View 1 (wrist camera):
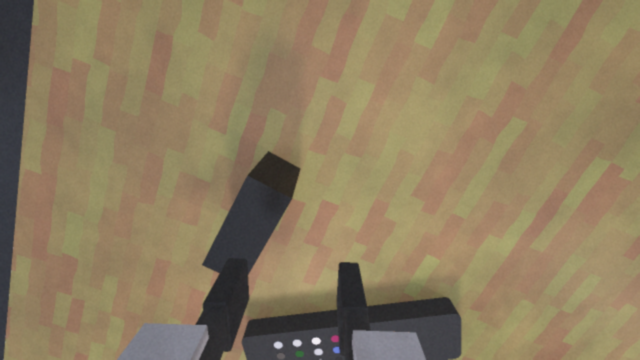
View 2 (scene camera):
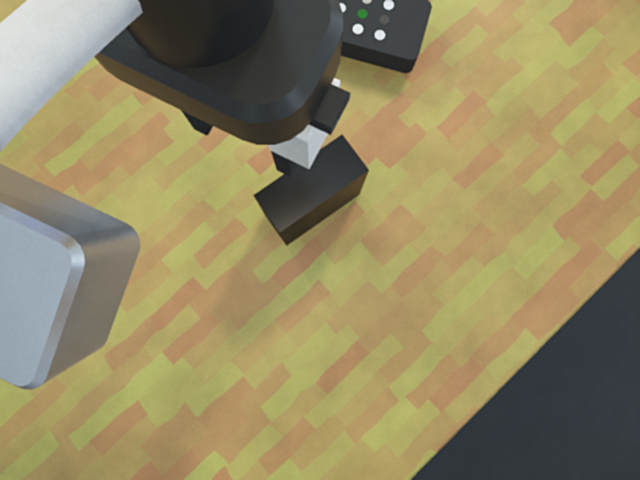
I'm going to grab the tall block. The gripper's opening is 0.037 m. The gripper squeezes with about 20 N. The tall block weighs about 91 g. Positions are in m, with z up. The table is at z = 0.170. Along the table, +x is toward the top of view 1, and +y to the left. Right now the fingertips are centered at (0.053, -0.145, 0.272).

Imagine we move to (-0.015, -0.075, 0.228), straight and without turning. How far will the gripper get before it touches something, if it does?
All the way

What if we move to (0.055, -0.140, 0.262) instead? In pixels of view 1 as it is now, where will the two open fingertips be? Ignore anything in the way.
(241, 262) and (323, 265)

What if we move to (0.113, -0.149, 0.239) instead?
(264, 124) and (344, 126)

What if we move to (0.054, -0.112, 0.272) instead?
(169, 277) and (258, 280)

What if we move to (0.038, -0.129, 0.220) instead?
(245, 245) and (306, 248)
